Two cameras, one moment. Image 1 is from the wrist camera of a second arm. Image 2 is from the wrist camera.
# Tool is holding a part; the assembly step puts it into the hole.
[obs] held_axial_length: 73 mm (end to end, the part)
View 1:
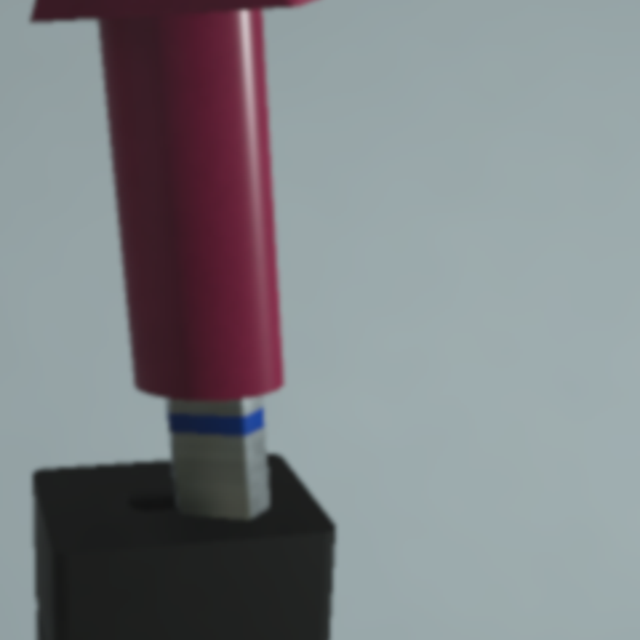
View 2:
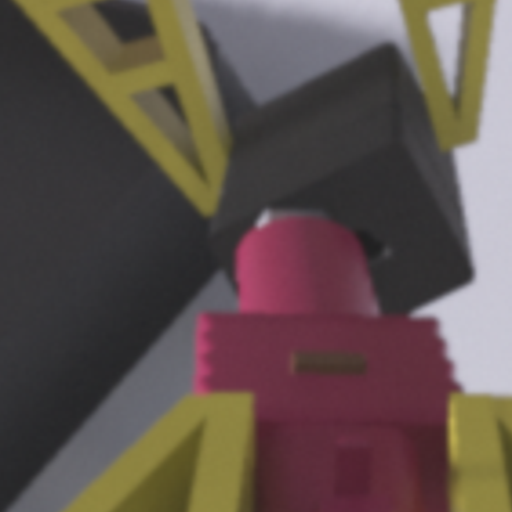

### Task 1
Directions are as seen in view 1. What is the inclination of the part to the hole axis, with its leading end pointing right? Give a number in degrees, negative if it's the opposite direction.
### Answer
5.4
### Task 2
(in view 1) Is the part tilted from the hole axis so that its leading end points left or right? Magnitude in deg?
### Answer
Right, 5.4 degrees
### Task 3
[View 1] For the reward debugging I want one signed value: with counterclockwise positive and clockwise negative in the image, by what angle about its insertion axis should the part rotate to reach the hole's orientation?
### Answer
30.8°
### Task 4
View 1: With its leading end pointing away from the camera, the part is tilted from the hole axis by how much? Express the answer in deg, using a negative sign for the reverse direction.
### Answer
1.7
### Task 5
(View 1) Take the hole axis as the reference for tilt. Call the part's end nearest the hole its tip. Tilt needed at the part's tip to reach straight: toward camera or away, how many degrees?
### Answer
Toward, 1.7°
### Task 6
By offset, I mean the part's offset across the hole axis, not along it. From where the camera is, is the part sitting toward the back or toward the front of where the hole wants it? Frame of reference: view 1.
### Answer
front
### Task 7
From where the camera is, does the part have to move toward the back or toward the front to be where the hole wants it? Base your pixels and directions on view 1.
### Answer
back
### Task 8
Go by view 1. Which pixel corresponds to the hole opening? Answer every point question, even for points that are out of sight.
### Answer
(177, 498)
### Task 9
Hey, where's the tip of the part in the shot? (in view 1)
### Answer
(218, 510)
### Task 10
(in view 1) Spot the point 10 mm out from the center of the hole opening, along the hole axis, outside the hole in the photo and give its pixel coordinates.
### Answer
(179, 367)
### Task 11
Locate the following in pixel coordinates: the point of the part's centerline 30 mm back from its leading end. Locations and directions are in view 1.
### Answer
(182, 65)
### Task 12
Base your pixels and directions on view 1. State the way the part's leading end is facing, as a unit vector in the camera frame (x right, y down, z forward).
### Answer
[0.08, 0.94, 0.33]
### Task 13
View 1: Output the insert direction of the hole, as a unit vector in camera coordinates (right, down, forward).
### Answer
[-0.01, 0.95, 0.30]
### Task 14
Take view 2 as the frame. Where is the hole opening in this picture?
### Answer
(341, 258)
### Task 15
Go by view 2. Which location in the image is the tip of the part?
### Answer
(295, 221)
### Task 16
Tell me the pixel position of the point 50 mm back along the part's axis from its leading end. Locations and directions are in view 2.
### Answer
(334, 481)
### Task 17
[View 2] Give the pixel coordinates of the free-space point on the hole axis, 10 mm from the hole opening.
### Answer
(340, 304)
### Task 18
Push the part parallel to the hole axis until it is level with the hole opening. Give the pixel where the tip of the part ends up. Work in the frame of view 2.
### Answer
(295, 215)
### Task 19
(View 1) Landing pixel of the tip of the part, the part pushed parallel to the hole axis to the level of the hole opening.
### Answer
(218, 528)
